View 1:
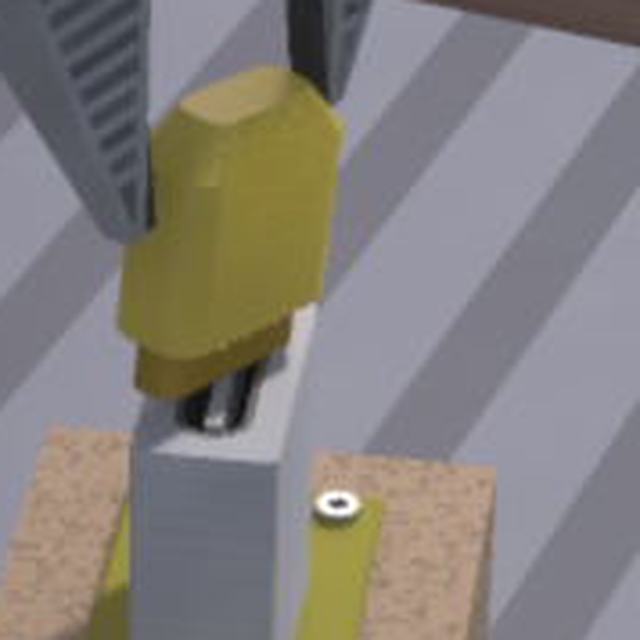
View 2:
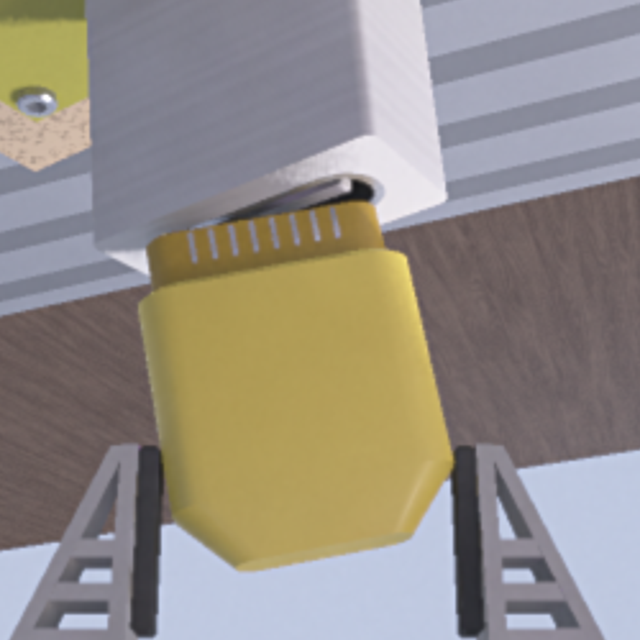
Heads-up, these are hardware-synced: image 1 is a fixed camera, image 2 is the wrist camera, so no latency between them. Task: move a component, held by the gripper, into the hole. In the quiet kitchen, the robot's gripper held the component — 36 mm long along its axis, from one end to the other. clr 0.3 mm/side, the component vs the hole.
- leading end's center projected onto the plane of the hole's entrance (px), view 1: [212, 372]
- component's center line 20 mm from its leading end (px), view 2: [295, 402]

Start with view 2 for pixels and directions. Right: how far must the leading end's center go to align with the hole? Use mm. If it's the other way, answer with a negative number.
0.7

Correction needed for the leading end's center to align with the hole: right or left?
right
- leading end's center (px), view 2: [261, 229]

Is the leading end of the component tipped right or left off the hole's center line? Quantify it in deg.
6° left
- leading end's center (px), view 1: [212, 362]

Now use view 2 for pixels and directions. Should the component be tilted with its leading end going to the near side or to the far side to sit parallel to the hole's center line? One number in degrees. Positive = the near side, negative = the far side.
-2
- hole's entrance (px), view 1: [225, 374]

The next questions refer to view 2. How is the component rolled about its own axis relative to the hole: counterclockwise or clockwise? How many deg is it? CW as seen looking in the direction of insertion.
32° clockwise

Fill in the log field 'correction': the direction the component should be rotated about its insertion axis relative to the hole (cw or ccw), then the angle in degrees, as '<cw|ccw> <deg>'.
ccw 32
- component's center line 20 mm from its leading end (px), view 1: [230, 215]
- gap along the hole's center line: 1.5 mm
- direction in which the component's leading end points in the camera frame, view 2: [-0.19, -0.94, 0.27]

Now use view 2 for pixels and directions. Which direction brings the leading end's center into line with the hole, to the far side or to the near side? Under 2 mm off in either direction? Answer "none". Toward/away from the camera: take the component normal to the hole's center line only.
none

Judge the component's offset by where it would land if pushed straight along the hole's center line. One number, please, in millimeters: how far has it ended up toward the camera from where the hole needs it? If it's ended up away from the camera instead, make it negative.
+1.4 mm
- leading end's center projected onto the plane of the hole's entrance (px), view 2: [260, 217]
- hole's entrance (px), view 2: [267, 222]

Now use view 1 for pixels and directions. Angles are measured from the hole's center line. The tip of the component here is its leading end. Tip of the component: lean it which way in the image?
Right

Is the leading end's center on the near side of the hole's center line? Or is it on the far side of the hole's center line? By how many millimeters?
0.3 mm to the far side
